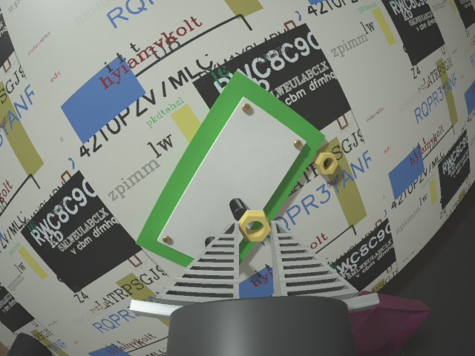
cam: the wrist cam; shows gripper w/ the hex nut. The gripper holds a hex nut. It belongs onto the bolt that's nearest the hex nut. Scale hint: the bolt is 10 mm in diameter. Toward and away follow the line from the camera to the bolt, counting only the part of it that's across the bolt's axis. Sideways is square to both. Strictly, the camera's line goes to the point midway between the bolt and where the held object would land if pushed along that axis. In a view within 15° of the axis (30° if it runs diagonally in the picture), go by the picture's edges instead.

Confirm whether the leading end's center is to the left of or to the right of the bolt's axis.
Right

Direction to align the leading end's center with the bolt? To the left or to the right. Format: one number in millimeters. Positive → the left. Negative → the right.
4.8
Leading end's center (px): (254, 222)
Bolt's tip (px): (241, 215)
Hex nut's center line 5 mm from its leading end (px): (254, 226)
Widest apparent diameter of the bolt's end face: 15 px
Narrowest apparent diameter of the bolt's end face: 13 px
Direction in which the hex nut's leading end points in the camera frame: [0.00, -0.28, 0.96]
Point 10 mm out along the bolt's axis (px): (244, 221)
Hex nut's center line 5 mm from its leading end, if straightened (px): (256, 225)
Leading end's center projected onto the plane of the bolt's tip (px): (248, 212)
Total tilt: 10.6 deg
